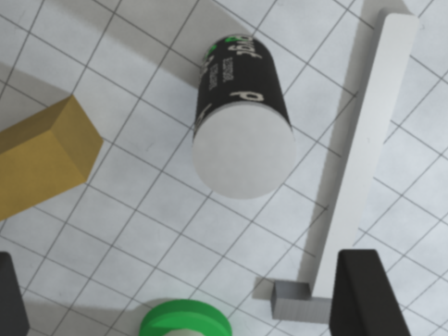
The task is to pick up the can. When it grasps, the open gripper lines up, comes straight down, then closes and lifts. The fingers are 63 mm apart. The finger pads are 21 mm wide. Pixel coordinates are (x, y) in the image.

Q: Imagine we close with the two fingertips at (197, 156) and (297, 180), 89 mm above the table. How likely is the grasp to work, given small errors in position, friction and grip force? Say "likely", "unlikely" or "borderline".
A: unlikely
